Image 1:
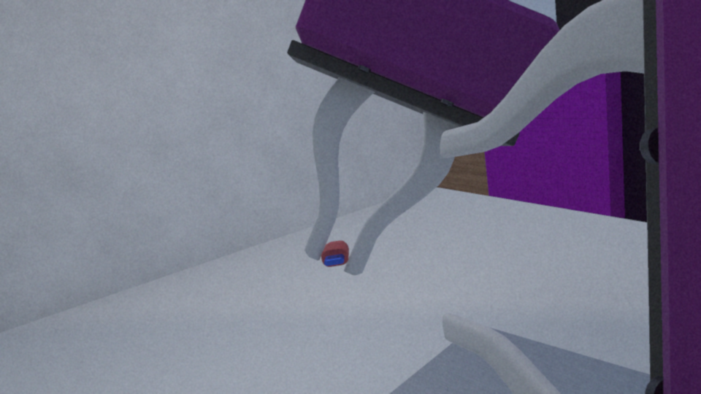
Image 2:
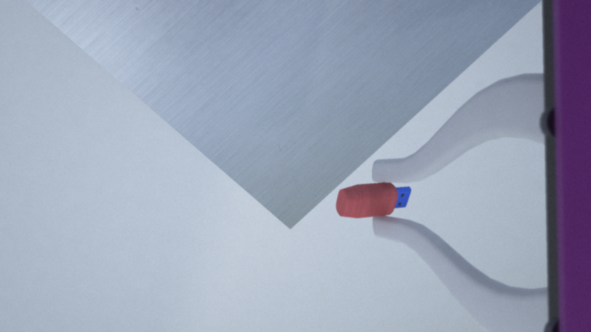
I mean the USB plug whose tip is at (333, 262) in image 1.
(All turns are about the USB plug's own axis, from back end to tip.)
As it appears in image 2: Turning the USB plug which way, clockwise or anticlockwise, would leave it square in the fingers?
anticlockwise

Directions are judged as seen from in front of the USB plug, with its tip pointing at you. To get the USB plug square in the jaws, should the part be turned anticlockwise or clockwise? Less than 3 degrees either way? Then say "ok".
clockwise

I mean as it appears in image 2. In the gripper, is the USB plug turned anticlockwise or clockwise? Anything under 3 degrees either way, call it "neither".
clockwise

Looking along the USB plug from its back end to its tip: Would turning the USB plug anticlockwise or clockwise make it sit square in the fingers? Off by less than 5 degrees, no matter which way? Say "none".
anticlockwise
